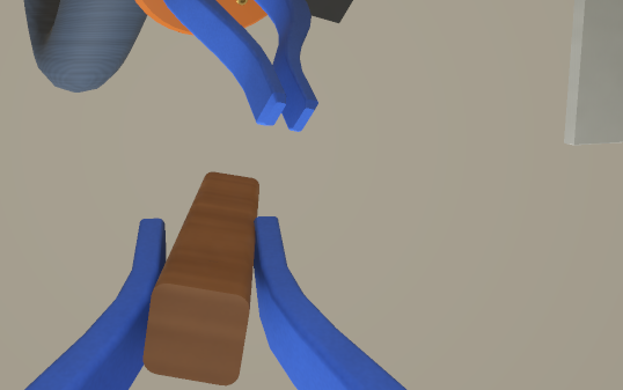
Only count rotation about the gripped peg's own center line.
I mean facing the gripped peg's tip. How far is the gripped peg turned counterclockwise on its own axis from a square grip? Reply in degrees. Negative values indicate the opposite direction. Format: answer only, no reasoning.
+9

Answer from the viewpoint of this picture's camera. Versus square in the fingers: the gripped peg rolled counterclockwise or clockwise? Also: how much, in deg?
Clockwise, 9°

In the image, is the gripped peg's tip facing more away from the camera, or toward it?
Away

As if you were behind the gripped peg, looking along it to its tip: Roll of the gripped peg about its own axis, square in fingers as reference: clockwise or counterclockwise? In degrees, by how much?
Clockwise, 9°

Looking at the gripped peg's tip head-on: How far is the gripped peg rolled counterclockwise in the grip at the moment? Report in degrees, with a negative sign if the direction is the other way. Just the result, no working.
+9
